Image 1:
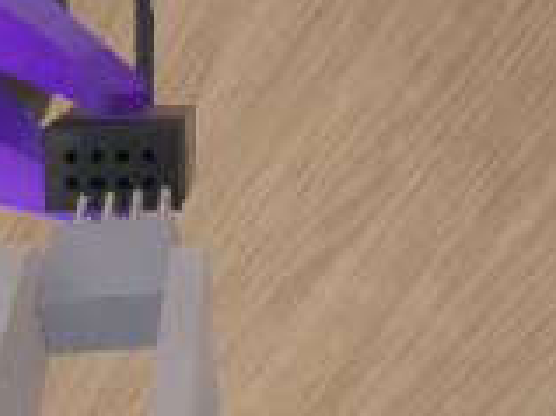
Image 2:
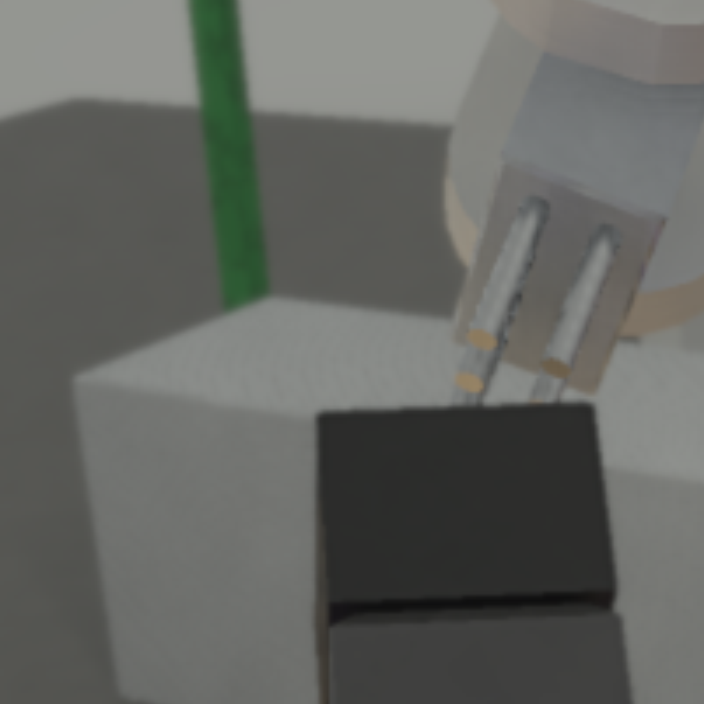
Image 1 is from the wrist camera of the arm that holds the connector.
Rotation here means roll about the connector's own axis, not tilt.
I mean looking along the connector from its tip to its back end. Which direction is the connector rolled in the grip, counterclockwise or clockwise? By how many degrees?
Clockwise, 6.1 degrees
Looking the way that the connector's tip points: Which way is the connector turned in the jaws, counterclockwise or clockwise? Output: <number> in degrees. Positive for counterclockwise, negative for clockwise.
6.1
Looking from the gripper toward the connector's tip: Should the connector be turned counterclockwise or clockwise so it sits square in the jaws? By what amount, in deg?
Clockwise, 6.1 degrees
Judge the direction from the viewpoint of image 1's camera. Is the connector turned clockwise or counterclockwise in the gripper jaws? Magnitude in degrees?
Counterclockwise, 6.1 degrees
